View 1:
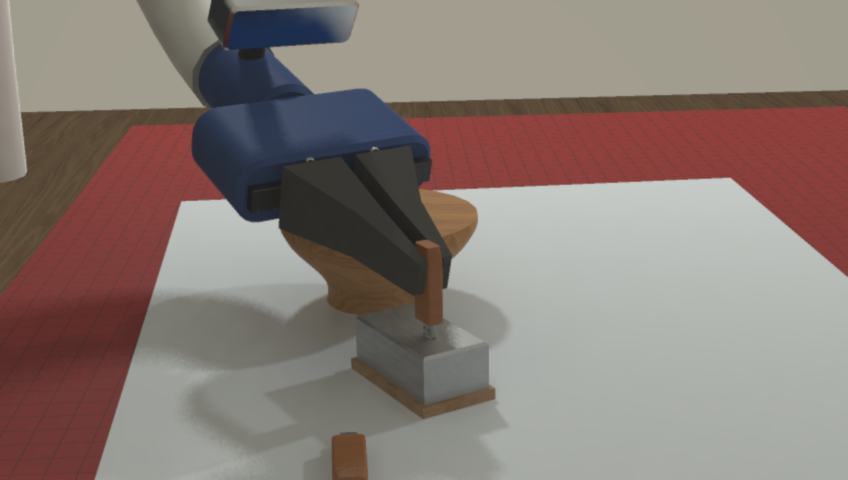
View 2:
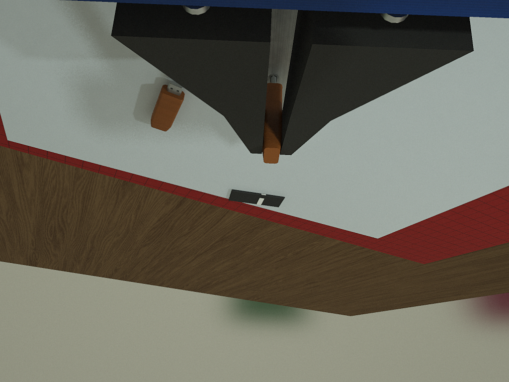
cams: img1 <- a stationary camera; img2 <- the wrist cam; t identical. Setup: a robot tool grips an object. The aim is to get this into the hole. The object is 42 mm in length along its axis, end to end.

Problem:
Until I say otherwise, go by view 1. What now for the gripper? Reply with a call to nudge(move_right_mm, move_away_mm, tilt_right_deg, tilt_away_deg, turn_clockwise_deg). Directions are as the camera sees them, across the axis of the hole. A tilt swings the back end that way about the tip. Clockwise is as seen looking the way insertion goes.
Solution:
nudge(0.1, -0.1, 0, 0, 0)

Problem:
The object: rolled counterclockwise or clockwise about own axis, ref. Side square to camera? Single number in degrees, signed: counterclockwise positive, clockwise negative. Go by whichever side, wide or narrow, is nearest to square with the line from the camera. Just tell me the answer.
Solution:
31
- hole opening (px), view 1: [429, 335]
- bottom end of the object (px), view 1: [429, 335]
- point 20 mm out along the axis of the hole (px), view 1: [428, 292]
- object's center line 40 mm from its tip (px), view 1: [427, 248]
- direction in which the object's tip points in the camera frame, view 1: [0.02, 0.95, 0.31]
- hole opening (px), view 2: [273, 82]
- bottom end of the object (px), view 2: [273, 82]
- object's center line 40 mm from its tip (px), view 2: [271, 152]
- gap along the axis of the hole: 0.2 mm
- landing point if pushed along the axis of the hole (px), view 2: [273, 82]
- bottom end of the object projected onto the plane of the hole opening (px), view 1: [429, 335]
